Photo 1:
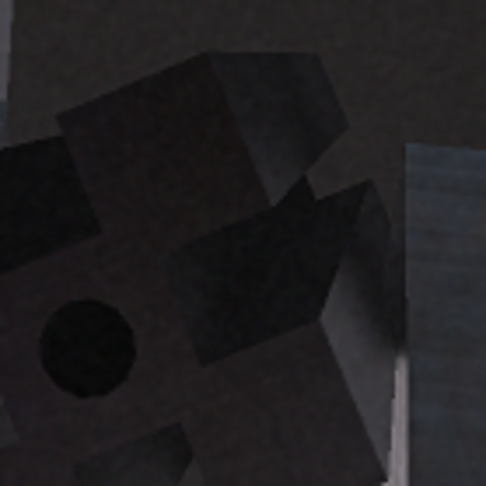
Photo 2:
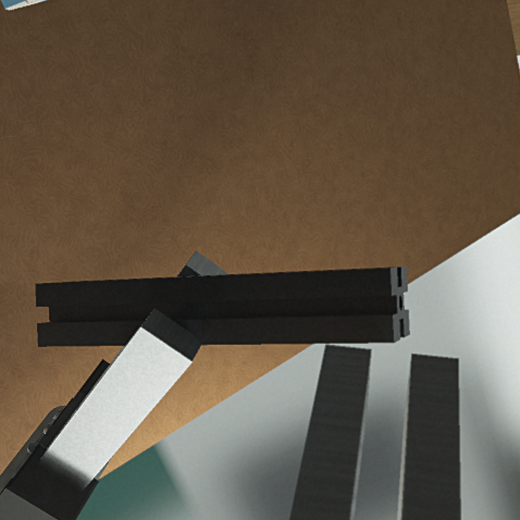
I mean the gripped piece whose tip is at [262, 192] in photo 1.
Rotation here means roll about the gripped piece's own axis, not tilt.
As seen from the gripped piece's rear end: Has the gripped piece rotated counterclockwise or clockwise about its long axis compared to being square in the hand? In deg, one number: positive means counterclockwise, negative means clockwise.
29
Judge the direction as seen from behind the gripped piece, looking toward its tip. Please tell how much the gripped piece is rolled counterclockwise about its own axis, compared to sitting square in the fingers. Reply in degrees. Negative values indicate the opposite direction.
29
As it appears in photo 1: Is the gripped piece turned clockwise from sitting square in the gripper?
No
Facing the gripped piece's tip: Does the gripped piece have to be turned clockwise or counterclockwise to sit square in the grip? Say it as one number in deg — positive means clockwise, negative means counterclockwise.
-29
